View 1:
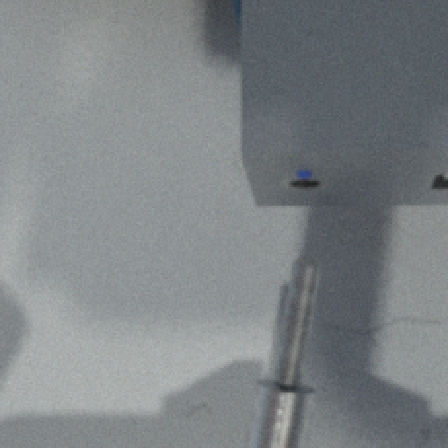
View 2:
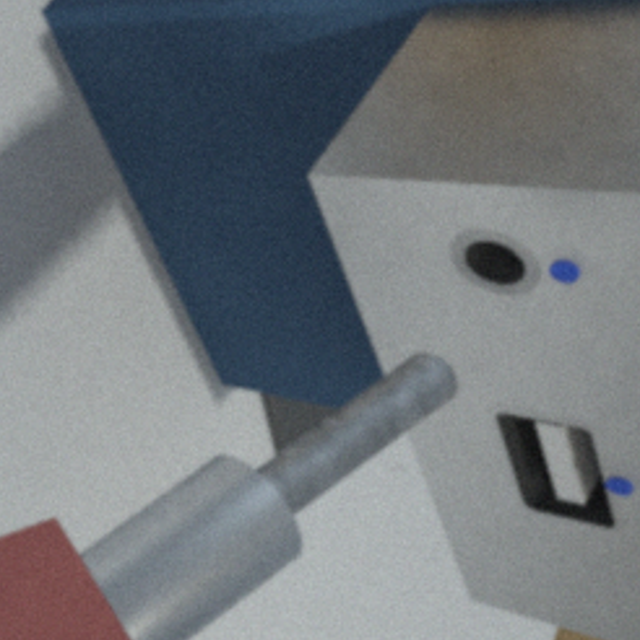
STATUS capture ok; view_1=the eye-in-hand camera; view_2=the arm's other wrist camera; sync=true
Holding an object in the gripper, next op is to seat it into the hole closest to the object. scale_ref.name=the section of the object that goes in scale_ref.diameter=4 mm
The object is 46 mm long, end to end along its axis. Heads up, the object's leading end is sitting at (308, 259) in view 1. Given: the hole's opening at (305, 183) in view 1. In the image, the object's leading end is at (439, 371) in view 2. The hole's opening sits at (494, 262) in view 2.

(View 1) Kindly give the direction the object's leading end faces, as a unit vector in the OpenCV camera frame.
[0.17, -0.97, -0.17]
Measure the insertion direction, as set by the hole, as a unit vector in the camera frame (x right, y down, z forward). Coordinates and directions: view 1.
[0.00, -1.00, 0.08]
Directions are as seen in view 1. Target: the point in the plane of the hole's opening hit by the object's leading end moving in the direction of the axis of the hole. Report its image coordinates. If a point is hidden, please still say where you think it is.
(308, 182)
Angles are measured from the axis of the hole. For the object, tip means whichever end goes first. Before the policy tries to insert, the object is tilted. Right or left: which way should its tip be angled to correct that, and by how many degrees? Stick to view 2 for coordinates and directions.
Left, 17.2 degrees
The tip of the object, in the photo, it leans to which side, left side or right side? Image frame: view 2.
right
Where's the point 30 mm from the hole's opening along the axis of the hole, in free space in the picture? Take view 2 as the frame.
(299, 568)
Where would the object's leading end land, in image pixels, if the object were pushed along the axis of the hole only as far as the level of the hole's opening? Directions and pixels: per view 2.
(505, 267)
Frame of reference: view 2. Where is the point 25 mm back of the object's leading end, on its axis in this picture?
(176, 564)
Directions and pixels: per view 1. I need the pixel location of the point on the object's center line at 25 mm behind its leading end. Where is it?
(277, 434)
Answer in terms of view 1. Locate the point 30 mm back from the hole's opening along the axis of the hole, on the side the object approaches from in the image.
(305, 398)
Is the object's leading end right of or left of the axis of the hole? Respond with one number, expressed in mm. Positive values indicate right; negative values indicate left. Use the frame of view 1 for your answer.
0.4
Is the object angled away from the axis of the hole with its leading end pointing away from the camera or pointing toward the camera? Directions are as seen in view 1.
toward
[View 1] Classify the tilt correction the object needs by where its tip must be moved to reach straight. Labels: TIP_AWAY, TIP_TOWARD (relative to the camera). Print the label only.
TIP_AWAY
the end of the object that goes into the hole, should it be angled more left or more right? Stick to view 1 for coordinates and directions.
left
